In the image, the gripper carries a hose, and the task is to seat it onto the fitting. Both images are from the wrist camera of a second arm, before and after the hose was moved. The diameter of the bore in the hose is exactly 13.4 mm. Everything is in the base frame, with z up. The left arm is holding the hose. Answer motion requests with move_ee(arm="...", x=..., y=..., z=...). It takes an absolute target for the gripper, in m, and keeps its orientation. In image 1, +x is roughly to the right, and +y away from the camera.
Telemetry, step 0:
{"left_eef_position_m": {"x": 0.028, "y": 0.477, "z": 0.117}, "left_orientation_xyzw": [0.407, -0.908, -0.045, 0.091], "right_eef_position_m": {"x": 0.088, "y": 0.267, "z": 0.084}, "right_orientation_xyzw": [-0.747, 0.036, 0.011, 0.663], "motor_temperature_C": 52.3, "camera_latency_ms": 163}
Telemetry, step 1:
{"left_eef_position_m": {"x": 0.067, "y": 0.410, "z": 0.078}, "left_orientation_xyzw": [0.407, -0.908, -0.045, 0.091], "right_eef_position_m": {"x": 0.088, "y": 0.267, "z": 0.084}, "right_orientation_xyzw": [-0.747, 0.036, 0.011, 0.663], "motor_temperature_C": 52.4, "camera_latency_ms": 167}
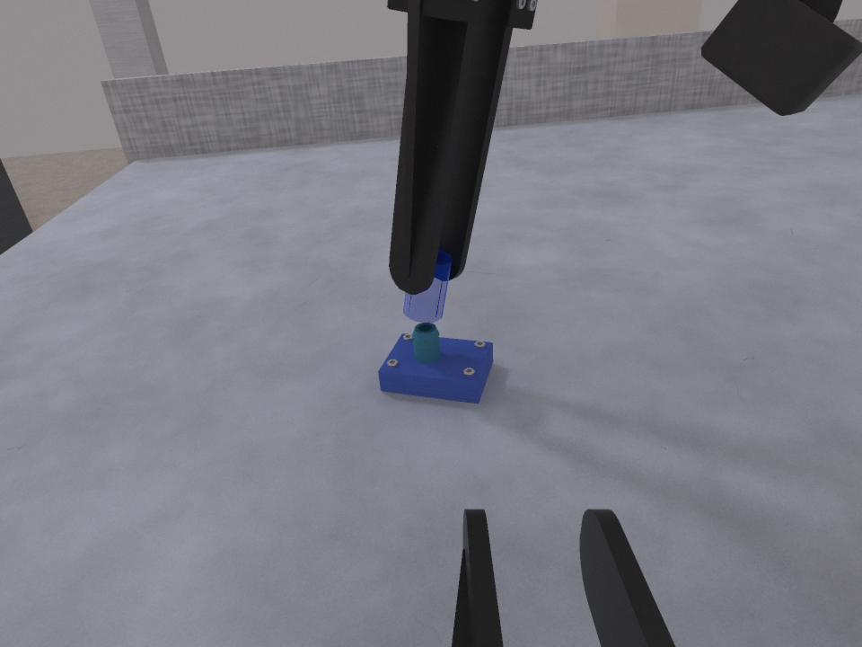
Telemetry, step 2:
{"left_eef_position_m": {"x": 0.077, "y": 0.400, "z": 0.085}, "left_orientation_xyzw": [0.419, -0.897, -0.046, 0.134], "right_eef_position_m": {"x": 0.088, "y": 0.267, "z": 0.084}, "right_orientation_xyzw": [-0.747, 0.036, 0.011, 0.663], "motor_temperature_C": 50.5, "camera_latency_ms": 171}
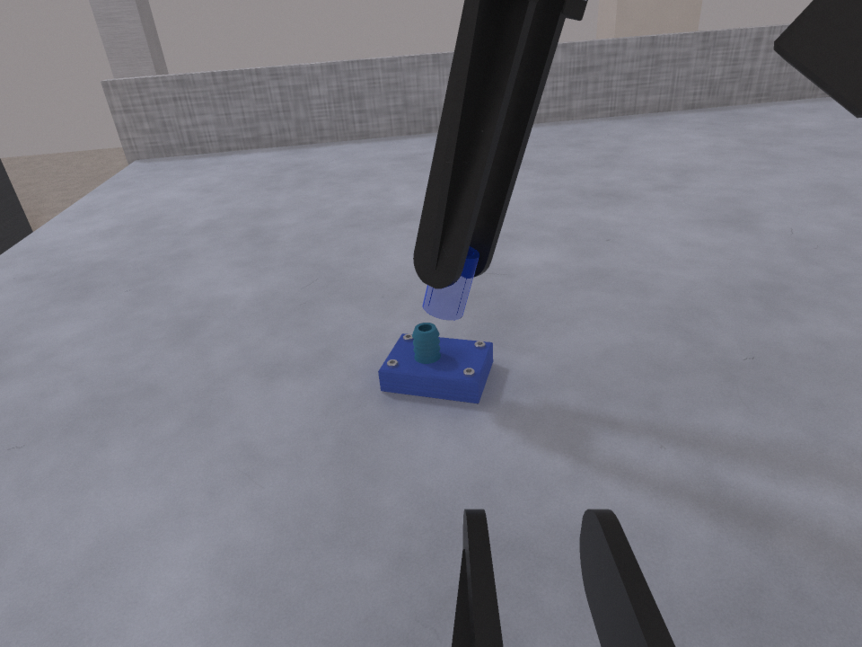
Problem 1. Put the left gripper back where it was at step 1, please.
move_ee(arm="left", x=0.067, y=0.410, z=0.078)
